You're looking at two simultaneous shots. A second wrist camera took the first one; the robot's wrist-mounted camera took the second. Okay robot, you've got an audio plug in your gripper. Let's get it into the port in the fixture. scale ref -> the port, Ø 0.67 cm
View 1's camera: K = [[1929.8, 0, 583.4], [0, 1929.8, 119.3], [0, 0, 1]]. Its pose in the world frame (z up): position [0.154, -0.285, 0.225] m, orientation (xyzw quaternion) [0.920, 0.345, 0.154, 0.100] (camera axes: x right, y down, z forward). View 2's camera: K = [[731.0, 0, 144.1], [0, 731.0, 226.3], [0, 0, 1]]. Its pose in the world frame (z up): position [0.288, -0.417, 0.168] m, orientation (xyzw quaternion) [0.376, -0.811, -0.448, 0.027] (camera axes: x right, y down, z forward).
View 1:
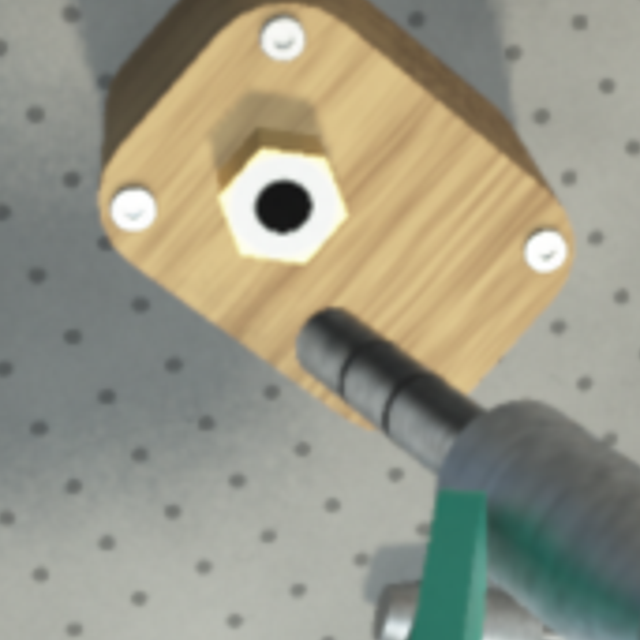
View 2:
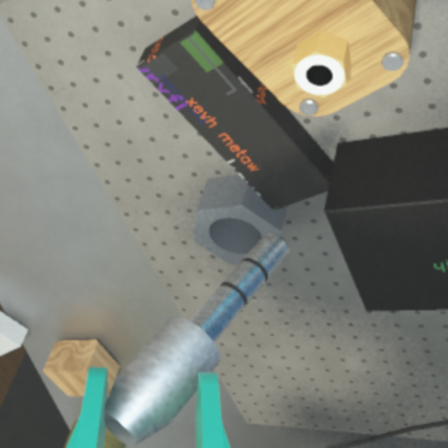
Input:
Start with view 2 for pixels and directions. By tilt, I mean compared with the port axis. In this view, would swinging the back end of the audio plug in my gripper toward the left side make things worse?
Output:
Yes
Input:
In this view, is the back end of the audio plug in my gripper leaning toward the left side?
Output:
Yes
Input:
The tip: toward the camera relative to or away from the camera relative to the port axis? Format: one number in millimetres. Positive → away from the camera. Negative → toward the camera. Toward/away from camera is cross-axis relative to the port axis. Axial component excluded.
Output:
+5
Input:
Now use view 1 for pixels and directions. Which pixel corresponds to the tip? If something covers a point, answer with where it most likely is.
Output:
[323, 337]
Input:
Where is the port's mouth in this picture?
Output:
[283, 206]
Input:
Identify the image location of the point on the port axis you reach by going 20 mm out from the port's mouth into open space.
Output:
[297, 272]
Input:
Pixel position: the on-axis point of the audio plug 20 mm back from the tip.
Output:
[439, 426]
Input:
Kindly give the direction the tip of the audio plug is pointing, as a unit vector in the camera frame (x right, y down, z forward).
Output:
[-0.56, -0.25, 0.79]
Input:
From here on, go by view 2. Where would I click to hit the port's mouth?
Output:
[319, 75]
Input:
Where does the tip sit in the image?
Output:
[278, 242]
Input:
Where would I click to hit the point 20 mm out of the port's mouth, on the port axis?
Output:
[306, 130]
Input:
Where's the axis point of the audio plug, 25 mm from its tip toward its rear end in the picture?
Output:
[208, 323]
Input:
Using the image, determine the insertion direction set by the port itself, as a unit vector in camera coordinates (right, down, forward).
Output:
[0.29, -0.75, 0.60]
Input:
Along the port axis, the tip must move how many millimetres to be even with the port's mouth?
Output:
49 mm
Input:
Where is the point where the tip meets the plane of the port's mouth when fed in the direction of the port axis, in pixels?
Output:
[314, 92]
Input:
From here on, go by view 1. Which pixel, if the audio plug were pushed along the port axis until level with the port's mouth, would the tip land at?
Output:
[283, 160]
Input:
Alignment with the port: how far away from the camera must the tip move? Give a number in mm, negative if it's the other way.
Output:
+5
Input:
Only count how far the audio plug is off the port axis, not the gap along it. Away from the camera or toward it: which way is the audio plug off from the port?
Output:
toward
